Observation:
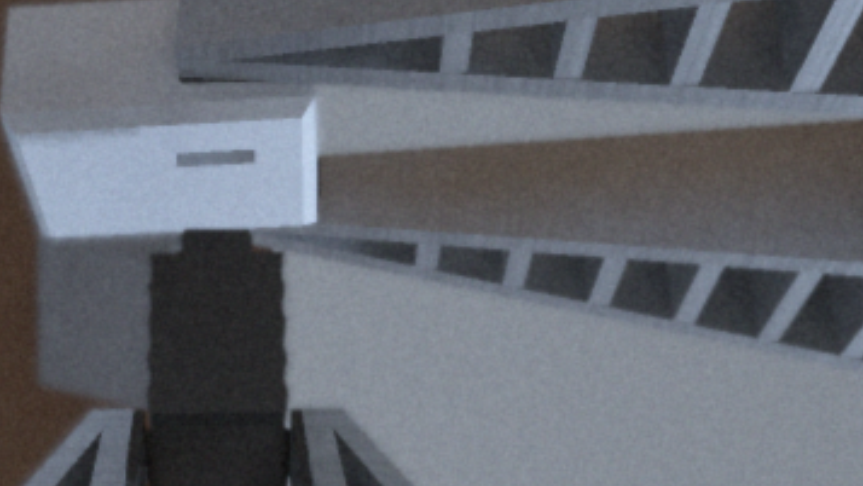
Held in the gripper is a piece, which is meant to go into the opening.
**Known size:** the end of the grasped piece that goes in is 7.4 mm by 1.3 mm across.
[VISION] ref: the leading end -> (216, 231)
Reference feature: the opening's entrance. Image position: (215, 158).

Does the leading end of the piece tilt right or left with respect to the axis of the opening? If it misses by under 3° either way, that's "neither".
neither
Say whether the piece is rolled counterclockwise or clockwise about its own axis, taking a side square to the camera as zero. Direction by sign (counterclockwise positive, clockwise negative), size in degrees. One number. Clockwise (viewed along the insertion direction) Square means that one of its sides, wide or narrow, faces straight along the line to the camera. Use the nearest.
0
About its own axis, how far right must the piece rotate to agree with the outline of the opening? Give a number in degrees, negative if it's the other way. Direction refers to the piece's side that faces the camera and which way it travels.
-4
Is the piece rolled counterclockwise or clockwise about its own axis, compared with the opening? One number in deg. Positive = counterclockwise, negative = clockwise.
-4
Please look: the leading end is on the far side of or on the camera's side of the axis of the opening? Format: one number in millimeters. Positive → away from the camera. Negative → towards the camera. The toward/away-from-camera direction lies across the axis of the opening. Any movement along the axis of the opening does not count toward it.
1.8
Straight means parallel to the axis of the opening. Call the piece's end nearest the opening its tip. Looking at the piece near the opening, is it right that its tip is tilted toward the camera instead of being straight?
Yes
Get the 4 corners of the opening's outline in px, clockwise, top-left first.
(174, 153), (254, 149), (255, 163), (176, 167)
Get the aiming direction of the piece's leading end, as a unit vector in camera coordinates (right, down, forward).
[0.00, -0.92, 0.39]
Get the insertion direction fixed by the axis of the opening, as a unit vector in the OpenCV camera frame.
[0.00, -0.90, 0.43]
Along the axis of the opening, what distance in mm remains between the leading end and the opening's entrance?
8.1 mm
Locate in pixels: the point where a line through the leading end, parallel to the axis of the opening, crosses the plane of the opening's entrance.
(215, 168)
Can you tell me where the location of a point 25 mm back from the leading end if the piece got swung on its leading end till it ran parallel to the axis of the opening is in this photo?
(217, 449)
